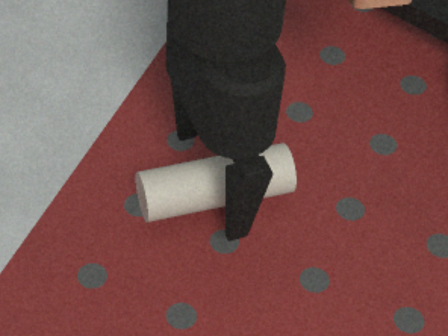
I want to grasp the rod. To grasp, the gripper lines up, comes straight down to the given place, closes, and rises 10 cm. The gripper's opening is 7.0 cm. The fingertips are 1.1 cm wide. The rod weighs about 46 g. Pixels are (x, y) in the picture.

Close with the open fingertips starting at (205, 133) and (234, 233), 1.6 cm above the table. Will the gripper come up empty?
No
